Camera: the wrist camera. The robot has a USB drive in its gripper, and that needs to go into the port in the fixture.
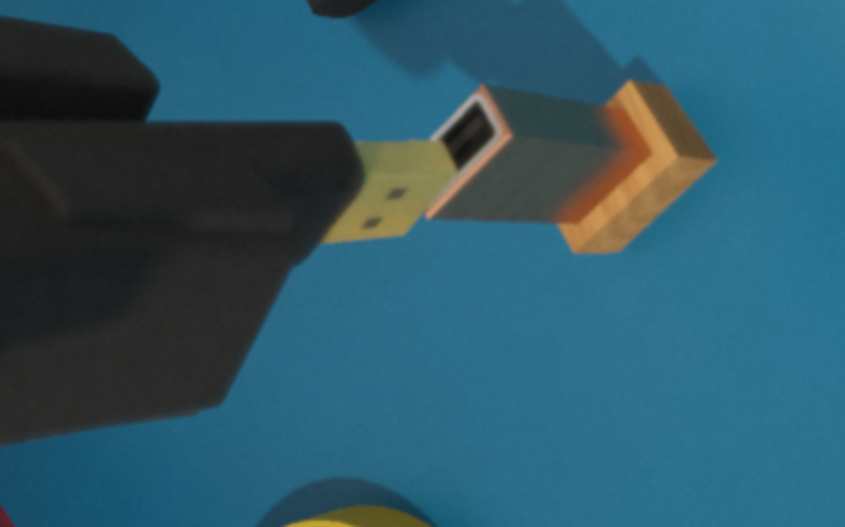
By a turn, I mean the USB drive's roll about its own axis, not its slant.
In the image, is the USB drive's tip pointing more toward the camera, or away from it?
away
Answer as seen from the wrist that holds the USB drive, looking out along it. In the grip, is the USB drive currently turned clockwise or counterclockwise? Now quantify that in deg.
clockwise, 21.5°
